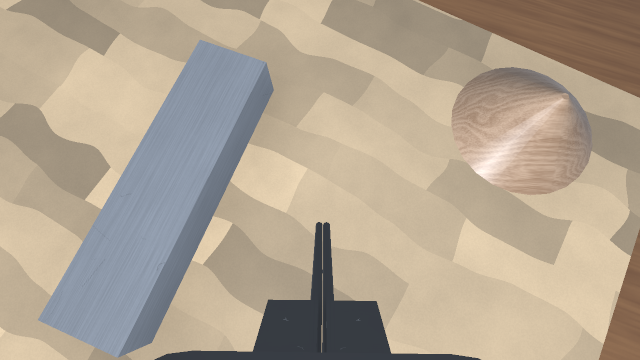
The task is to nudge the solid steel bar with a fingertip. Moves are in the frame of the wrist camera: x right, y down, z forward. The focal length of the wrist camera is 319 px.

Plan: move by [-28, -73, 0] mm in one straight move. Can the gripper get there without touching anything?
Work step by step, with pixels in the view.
Path of the gripper's tip: [322, 241] to [262, 85]
Height above the table: 19 mm to 38 mm
Nothing is in the way.
Answer: Yes

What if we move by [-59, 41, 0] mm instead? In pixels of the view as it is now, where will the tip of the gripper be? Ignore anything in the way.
[196, 330]

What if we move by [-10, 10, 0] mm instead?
[300, 262]

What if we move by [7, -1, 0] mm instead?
[338, 240]

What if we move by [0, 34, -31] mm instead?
[323, 351]

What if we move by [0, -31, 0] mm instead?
[322, 174]
